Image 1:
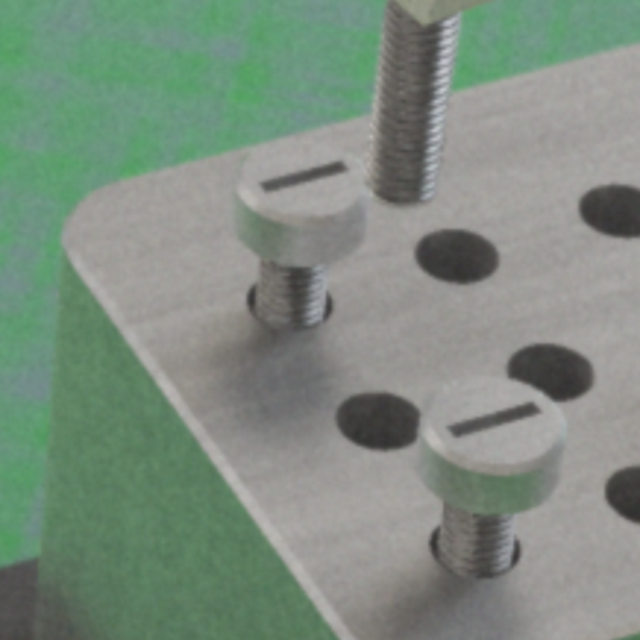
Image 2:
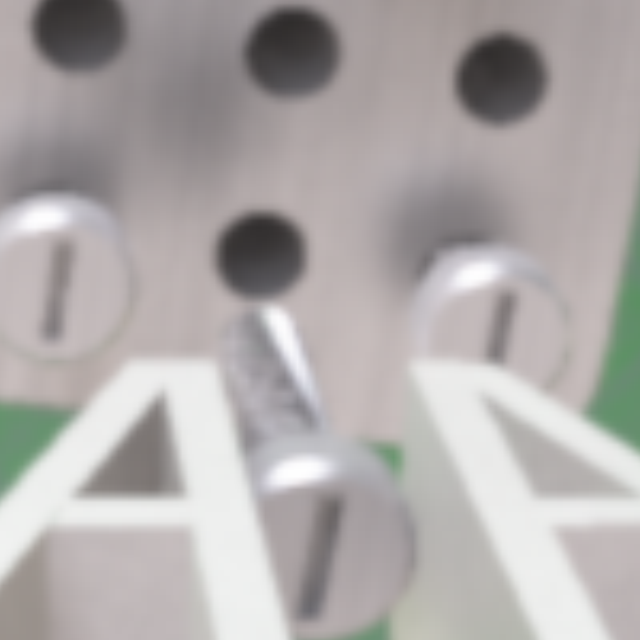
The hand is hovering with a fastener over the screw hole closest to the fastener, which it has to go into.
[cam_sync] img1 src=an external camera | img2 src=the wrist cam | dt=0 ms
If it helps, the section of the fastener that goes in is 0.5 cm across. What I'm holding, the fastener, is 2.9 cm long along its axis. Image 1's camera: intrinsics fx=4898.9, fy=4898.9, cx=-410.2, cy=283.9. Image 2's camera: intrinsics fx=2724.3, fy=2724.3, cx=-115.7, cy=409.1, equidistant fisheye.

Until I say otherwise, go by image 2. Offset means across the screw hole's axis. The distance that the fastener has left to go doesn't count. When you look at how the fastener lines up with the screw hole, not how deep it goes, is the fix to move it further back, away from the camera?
Yes

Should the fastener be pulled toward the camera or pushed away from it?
pushed

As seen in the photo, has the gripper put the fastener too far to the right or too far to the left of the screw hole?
It has put it too far to the left.
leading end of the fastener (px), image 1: [400, 187]
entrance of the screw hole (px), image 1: [379, 421]
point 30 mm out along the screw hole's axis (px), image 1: [424, 79]
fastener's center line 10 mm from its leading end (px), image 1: [415, 69]
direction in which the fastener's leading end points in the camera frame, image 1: [0.01, 0.75, 0.66]
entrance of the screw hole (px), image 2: [261, 256]
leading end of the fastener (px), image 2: [259, 347]
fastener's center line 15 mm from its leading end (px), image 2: [288, 447]
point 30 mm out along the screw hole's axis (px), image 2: [317, 433]
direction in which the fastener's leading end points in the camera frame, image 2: [0.03, -0.37, 0.93]
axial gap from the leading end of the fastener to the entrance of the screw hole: 19 mm
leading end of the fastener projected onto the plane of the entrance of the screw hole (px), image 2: [229, 243]
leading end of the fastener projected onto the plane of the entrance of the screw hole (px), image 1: [373, 399]
